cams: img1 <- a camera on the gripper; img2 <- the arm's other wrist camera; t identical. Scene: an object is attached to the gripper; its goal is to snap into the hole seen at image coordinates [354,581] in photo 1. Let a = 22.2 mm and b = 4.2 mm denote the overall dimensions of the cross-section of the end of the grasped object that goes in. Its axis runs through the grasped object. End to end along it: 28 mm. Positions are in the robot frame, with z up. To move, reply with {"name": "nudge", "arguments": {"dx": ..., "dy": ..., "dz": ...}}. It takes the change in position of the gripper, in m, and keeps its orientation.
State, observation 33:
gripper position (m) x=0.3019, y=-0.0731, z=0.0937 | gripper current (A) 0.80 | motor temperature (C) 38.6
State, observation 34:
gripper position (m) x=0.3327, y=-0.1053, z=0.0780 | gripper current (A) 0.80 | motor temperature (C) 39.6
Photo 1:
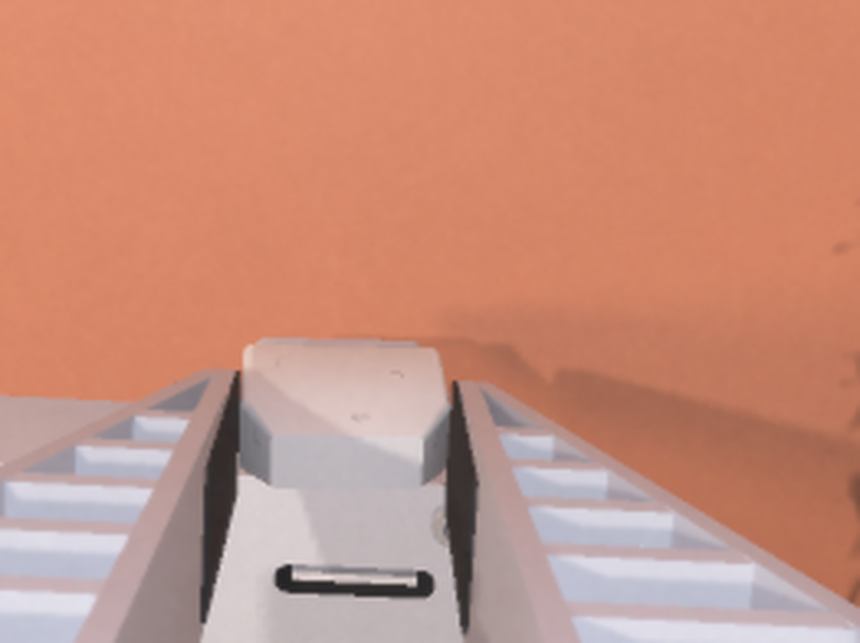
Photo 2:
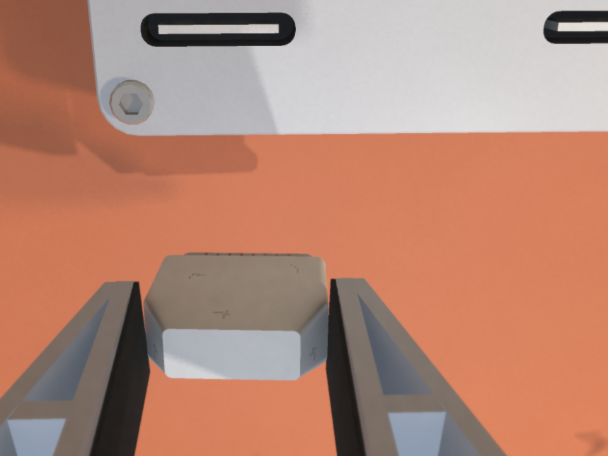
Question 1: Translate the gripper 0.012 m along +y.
{"name": "nudge", "arguments": {"dx": 0.0000, "dy": 0.0120, "dz": 0.0000}}
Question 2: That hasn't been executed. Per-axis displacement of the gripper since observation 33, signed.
x=0.0308, y=-0.0322, z=-0.0157
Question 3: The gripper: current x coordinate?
0.3327
